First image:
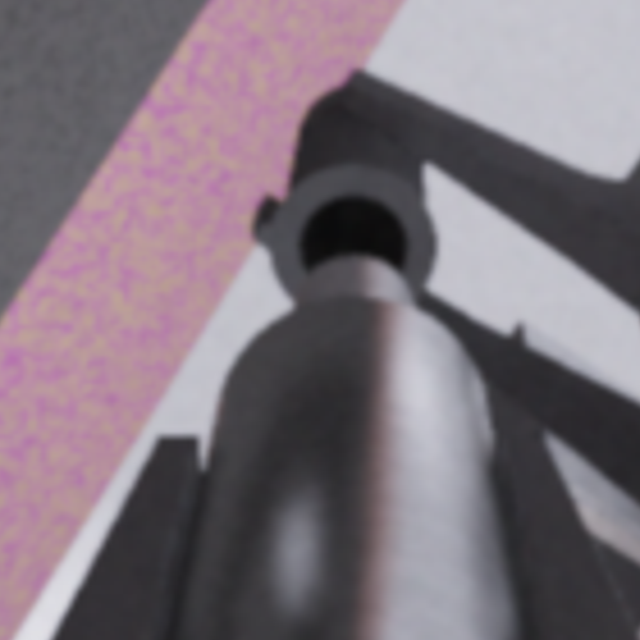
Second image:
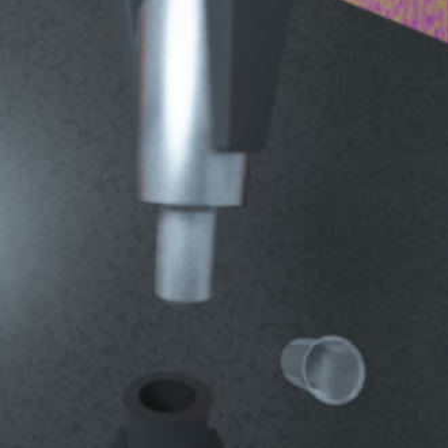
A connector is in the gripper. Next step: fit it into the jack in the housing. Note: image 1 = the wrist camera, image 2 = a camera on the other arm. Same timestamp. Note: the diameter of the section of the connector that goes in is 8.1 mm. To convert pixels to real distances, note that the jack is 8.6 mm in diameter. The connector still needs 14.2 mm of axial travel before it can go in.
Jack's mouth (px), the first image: [353, 246]
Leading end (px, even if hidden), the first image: [352, 307]
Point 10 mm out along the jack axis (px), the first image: [350, 310]
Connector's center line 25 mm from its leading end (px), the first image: [349, 558]
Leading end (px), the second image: [183, 300]
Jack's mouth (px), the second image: [167, 395]
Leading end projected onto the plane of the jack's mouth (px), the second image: [181, 390]
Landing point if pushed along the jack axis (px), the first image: [357, 217]
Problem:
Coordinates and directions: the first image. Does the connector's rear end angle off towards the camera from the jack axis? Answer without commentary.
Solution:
Yes
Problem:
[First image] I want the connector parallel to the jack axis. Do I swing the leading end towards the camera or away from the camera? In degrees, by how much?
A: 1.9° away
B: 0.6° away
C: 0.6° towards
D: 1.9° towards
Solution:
D
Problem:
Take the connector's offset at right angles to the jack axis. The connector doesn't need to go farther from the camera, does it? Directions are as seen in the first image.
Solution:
Yes, it does.
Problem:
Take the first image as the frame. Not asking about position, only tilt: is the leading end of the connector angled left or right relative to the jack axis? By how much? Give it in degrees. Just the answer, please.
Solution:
Left, 1.0°
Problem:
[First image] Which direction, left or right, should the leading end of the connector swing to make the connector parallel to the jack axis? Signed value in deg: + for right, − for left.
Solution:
+1.0
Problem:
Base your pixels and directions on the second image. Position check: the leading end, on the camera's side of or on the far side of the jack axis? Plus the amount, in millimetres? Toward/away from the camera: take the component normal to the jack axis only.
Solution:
Far side, 1.2 mm
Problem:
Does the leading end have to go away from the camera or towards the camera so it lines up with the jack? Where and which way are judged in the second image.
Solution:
Towards
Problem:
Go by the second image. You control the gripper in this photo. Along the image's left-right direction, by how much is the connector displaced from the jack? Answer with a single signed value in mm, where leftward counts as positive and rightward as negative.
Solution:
-2.1 mm
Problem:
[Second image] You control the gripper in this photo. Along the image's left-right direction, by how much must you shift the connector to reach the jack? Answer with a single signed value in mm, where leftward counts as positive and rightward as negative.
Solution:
+2.1 mm
